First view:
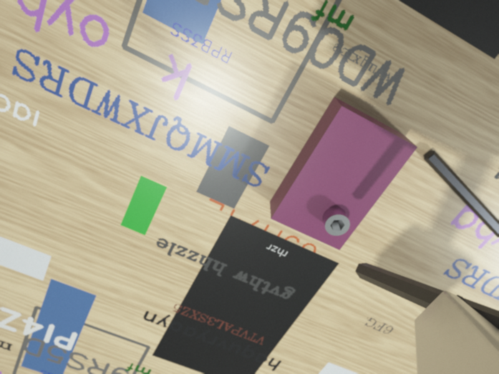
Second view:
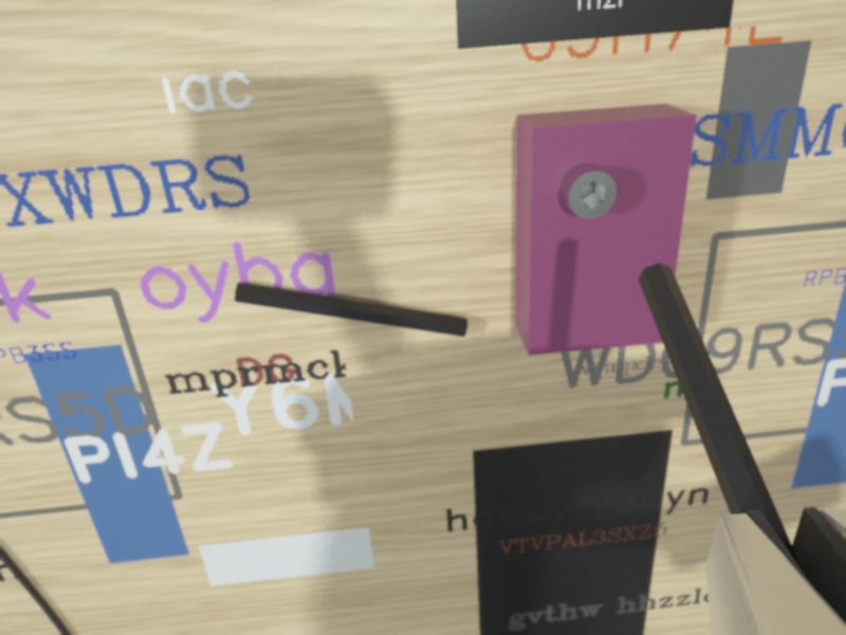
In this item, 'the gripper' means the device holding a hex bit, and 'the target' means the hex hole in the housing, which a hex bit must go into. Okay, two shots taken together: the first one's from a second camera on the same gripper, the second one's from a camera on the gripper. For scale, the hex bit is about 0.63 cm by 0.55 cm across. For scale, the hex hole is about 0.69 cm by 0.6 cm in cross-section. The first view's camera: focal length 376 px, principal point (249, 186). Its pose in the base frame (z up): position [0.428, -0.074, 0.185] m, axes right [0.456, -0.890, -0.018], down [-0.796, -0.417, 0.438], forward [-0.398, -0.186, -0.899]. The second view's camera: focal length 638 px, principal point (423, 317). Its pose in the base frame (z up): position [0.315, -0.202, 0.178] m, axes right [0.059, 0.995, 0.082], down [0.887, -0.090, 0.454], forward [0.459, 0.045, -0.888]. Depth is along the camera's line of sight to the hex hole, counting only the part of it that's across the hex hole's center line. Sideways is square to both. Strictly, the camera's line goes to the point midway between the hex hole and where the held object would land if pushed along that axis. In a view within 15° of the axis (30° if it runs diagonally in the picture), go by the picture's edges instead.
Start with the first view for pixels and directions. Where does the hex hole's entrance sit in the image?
(337, 225)

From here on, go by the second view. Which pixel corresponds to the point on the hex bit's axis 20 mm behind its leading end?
(691, 362)

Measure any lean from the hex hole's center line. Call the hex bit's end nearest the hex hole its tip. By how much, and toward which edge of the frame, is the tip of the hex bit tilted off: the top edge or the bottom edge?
29° toward the top edge

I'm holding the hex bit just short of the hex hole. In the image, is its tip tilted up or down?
Up

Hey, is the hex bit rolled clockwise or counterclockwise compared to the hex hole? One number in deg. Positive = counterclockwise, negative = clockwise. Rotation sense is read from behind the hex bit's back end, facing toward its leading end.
-1

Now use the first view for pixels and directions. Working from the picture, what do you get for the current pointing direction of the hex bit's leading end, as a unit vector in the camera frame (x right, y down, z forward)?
[-0.18, 0.02, 0.98]

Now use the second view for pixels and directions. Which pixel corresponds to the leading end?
(653, 271)

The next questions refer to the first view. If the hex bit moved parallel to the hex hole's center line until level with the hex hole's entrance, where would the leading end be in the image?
(342, 219)

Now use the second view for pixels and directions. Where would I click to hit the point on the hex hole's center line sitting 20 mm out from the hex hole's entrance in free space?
(622, 222)

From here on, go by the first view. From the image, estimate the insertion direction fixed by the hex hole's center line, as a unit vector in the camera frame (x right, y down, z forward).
[0.02, -0.44, 0.90]

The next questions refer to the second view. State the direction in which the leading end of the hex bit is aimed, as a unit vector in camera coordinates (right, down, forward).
[-0.13, -0.83, 0.55]

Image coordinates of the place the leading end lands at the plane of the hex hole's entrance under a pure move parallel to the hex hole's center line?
(591, 211)

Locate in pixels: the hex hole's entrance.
(592, 195)

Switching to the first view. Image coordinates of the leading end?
(362, 270)

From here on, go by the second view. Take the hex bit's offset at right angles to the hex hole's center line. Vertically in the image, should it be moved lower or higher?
Higher

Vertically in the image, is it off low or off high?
Low

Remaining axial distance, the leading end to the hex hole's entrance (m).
0.038 m

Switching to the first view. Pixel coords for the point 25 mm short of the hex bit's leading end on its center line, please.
(400, 285)
